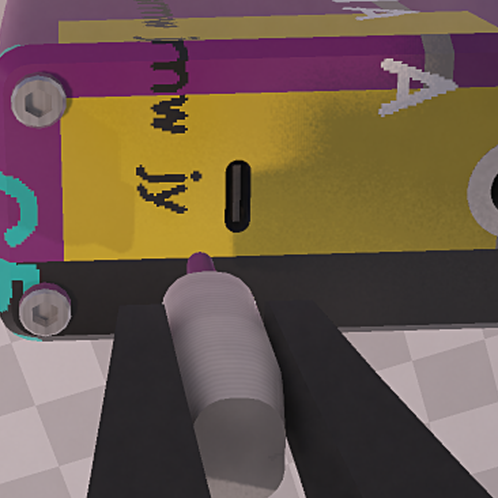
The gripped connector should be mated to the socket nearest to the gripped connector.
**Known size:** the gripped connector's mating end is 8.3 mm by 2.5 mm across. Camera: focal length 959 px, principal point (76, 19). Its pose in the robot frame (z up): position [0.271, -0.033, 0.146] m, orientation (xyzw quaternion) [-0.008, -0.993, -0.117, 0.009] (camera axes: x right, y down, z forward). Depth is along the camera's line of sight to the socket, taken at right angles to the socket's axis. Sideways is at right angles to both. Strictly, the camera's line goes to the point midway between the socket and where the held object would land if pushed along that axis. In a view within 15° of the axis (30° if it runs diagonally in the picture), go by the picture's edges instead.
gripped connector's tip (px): (199, 290)
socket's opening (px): (237, 196)
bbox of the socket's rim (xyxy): [224, 160, 251, 232]
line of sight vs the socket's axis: 26.1°
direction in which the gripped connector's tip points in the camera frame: [0.02, -0.15, 0.99]
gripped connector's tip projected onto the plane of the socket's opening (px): (184, 237)
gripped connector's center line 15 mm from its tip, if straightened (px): (226, 381)
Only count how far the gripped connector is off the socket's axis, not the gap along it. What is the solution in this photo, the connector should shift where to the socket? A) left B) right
B
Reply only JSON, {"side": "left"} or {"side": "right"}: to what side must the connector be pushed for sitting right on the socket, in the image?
{"side": "right"}
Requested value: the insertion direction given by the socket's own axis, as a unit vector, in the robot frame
[0.00, 0.00, -1.00]
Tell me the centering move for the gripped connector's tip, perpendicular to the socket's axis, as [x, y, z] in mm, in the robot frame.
[-5.8, -4.8, 0.0]
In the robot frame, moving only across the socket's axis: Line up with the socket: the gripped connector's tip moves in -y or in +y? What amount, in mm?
5 mm -y
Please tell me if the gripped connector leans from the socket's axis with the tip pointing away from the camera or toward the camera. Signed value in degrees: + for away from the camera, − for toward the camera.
5.5
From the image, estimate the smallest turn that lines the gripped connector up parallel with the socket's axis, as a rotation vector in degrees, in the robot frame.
[-5, -2, 0]
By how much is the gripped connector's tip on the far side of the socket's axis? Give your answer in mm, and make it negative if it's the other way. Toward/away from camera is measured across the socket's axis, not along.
3
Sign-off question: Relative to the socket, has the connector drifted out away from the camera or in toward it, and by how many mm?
Out away from the camera, 3 mm
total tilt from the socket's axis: 5.5°
